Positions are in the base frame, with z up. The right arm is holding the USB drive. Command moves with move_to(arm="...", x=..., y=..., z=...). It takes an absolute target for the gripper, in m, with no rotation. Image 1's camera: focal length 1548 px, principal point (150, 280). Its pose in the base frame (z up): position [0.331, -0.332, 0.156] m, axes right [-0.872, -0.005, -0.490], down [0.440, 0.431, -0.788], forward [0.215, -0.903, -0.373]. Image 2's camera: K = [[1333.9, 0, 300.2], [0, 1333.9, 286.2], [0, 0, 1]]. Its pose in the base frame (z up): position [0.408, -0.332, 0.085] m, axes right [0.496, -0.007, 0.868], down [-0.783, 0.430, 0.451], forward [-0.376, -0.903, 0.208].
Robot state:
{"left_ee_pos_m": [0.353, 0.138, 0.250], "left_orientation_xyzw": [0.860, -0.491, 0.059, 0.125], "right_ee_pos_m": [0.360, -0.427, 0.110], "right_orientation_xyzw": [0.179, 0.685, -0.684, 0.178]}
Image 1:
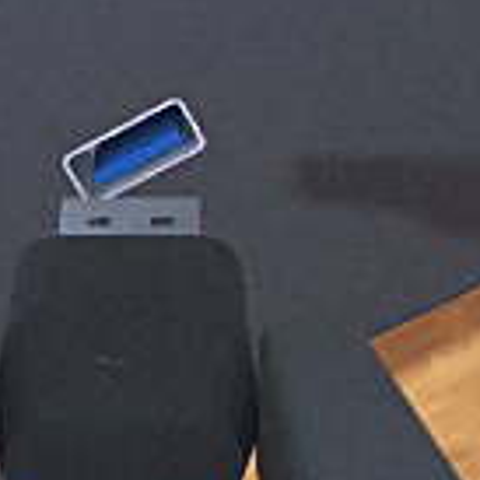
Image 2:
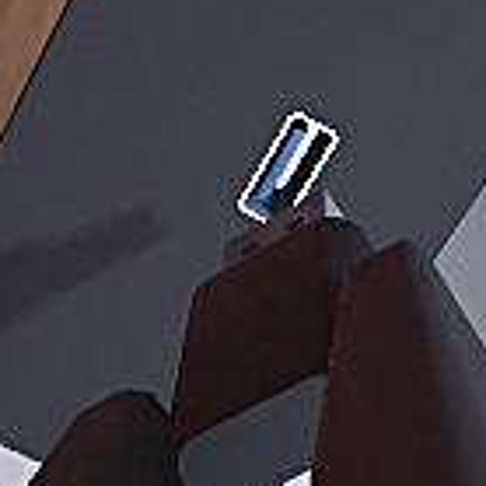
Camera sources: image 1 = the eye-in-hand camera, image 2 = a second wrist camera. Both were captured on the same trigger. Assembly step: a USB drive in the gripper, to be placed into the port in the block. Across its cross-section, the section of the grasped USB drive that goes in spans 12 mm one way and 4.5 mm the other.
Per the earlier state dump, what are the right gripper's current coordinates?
[0.360, -0.427, 0.110]

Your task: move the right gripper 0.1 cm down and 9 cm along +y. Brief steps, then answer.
Now at [0.360, -0.427, 0.110]
Move by [0.000, 0.090, -0.001]
x: 0.360 + 0.000 = 0.360
y: -0.427 + 0.090 = -0.337
z: 0.110 - 0.001 = 0.109
Answer: move_to(arm="right", x=0.360, y=-0.337, z=0.109)

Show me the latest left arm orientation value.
[0.860, -0.491, 0.059, 0.125]

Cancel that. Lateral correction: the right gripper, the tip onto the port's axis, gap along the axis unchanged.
move_to(arm="right", x=0.360, y=-0.427, z=0.110)
